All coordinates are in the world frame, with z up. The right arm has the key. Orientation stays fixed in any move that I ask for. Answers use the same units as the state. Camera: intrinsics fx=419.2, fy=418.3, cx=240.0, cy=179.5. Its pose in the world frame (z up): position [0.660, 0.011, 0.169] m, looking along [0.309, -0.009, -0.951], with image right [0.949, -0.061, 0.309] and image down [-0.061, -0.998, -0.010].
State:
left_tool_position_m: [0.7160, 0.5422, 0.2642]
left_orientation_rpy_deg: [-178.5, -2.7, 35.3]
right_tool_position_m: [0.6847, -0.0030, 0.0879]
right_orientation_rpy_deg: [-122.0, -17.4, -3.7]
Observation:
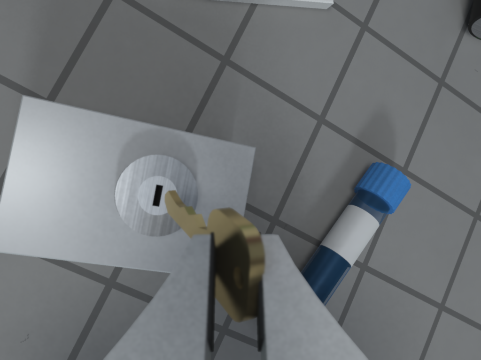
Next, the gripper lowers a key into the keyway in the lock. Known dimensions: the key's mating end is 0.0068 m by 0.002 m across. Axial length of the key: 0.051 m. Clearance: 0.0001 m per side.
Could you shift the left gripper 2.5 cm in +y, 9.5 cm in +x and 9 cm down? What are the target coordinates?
[0.8110, 0.5672, 0.1742]
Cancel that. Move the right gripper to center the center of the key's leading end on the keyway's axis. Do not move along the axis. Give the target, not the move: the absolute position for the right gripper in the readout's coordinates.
[0.6840, -0.0028, 0.0879]
